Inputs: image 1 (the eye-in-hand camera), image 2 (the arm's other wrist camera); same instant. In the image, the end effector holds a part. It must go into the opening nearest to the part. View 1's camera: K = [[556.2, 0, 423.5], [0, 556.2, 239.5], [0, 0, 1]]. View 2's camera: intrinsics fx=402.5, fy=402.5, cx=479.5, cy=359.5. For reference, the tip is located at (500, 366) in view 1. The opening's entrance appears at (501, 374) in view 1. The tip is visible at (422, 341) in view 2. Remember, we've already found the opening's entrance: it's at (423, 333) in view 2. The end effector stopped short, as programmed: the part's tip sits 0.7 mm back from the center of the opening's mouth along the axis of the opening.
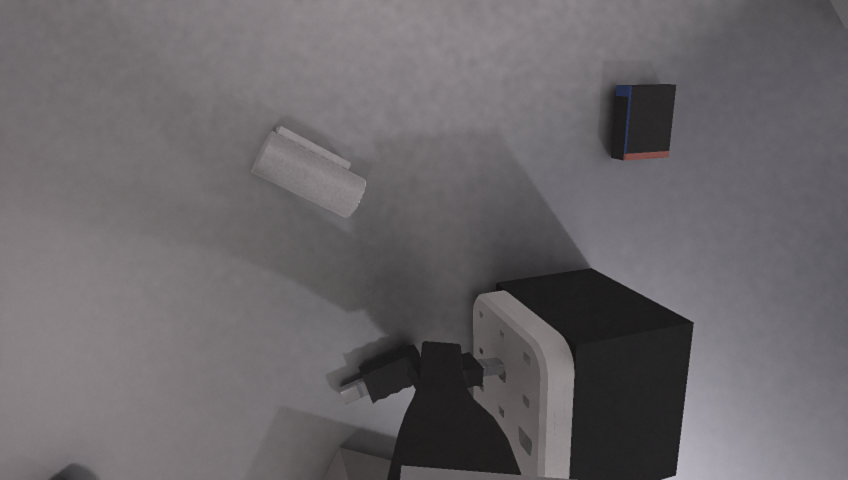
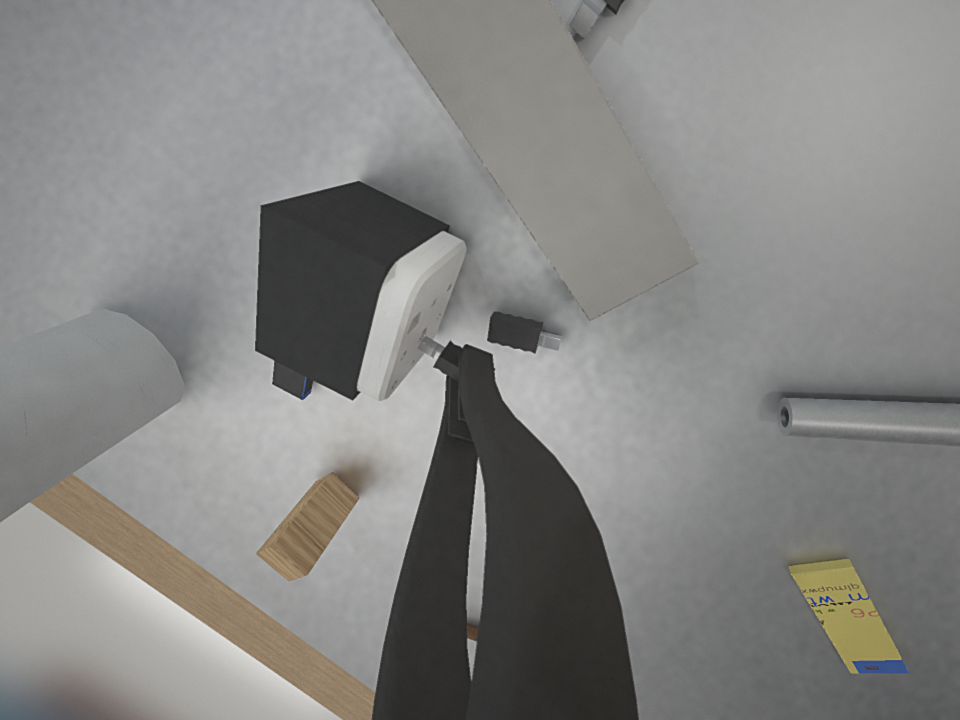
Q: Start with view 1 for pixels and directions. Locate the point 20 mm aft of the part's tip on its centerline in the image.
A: (443, 372)
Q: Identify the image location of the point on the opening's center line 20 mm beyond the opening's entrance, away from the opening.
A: (444, 385)
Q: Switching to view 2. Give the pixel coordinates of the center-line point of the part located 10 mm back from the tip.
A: (444, 355)
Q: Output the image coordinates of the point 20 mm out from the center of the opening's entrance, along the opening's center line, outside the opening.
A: (469, 356)
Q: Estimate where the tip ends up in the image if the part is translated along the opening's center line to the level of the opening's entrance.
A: (420, 341)
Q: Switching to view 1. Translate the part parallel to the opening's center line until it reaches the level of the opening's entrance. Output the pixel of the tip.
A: (502, 365)
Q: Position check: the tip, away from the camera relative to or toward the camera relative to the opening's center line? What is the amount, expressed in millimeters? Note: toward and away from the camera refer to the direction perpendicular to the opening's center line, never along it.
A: 2 mm toward
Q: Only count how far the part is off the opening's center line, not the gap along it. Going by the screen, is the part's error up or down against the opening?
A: The error is up on the screen.
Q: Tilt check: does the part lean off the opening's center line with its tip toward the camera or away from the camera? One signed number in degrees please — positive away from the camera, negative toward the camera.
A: 3
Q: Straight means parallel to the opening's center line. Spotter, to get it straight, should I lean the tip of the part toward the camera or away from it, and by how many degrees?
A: Toward the camera, 3°
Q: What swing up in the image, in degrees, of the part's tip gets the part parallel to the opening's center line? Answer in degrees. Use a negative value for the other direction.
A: 5
